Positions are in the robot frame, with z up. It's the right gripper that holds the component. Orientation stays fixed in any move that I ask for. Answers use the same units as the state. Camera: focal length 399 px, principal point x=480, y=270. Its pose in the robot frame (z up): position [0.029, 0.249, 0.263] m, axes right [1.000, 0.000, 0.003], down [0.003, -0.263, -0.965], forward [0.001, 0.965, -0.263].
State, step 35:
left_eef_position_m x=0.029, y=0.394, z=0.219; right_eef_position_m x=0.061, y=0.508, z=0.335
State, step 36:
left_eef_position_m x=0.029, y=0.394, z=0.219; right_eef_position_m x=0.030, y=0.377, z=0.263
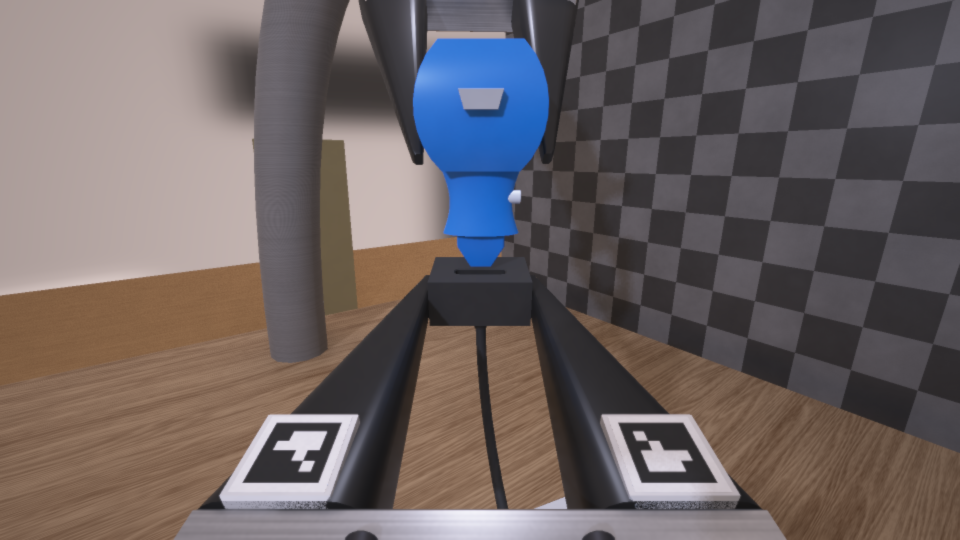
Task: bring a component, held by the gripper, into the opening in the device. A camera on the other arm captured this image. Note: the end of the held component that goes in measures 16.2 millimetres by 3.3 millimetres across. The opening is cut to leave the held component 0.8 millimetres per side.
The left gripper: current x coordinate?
0.029 m

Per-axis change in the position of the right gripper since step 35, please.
x=-0.031, y=-0.131, z=-0.072
